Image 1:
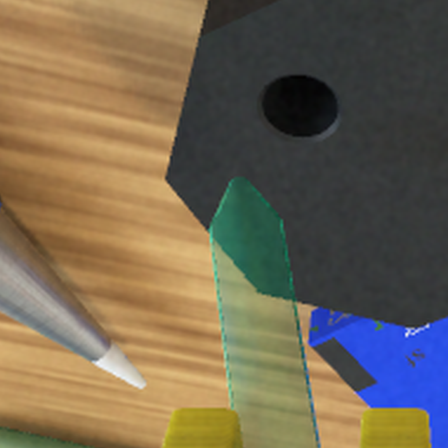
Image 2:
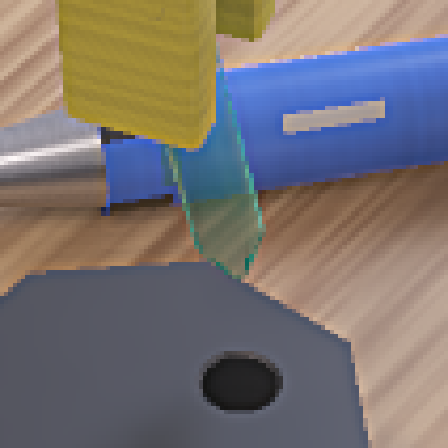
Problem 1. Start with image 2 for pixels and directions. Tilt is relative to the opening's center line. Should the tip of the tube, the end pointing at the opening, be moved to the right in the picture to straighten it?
No
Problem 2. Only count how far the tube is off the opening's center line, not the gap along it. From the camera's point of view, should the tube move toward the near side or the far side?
Toward the near side.
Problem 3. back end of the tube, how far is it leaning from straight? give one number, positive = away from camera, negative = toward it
-9°
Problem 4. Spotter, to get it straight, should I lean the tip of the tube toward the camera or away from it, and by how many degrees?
Toward the camera, 9°
